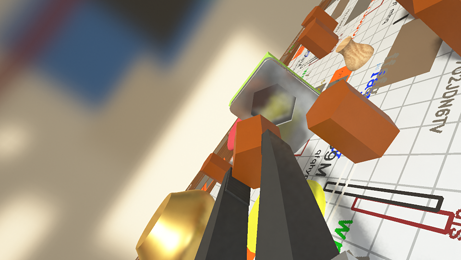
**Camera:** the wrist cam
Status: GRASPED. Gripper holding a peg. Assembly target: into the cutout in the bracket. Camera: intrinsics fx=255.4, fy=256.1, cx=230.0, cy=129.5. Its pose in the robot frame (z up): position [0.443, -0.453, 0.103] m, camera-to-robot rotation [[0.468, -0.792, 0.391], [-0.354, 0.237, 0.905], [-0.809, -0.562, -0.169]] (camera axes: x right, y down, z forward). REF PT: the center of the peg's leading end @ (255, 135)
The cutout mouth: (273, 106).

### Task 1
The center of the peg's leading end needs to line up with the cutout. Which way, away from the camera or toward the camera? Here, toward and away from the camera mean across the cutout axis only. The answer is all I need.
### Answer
Toward
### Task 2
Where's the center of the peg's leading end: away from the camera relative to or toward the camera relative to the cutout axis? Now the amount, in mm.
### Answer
8 mm away
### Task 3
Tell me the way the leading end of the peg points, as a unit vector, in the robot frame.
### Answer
[0.77, 0.63, 0.11]
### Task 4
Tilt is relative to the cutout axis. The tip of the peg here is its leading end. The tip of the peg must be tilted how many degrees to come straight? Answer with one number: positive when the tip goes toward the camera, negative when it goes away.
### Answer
-6°
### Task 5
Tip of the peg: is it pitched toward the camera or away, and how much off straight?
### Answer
Toward, 6°
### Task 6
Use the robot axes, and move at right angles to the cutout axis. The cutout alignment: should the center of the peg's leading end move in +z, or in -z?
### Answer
-z
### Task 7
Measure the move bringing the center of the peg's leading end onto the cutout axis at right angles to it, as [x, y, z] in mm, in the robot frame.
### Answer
[10.3, -11.5, -5.7]
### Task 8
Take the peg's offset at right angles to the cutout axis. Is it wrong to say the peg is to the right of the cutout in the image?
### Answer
Yes
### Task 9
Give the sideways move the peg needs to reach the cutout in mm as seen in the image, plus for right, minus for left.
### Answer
+14 mm
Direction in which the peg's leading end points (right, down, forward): [0.05, -0.52, 0.85]
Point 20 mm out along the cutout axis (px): (274, 115)
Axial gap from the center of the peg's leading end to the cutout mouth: 37 mm
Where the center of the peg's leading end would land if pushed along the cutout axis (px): (256, 116)
